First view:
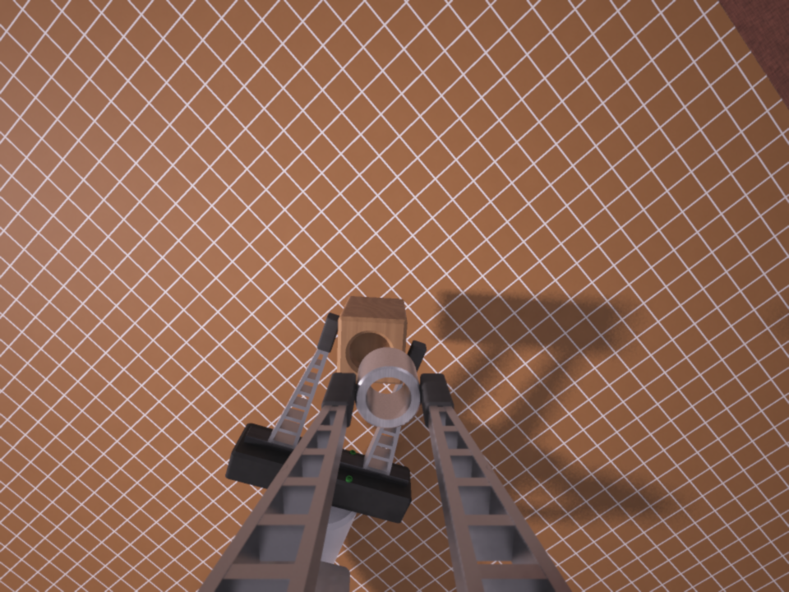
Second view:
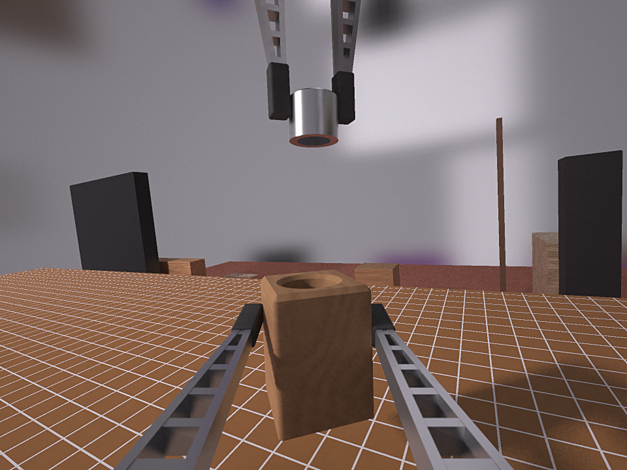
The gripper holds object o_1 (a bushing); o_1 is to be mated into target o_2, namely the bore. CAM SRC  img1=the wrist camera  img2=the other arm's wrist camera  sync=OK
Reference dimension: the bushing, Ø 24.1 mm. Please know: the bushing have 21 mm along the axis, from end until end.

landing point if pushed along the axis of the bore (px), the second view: (318, 271)
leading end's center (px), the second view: (313, 141)
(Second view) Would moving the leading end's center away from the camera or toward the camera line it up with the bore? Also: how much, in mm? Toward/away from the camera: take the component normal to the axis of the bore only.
toward, 18.8 mm
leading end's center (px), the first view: (387, 375)
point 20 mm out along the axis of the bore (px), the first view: (368, 367)
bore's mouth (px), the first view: (369, 353)
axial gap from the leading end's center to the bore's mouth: 64.6 mm
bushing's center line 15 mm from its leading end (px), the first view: (388, 391)
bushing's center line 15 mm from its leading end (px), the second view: (313, 110)
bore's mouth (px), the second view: (309, 280)
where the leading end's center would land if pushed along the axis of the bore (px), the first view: (387, 327)
